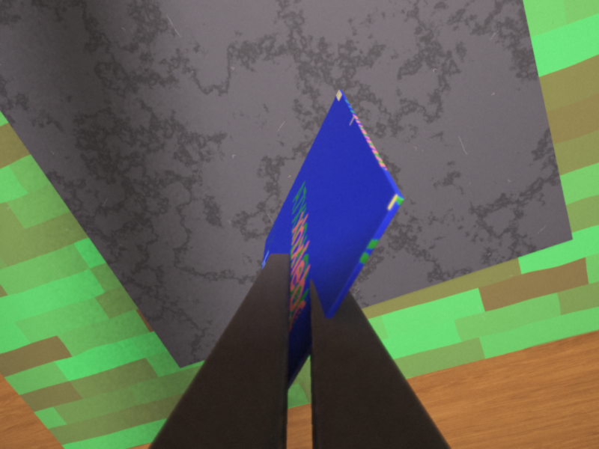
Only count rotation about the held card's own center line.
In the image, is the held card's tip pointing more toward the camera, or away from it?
Away
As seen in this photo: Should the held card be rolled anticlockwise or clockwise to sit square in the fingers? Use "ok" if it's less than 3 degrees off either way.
Anticlockwise
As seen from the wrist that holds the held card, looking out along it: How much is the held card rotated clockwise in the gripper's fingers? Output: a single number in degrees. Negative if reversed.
25
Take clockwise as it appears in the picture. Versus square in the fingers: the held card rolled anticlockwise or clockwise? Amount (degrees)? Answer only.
Clockwise, 25 degrees
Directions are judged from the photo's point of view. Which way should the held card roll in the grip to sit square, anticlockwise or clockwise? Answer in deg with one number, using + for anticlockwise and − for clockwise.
25
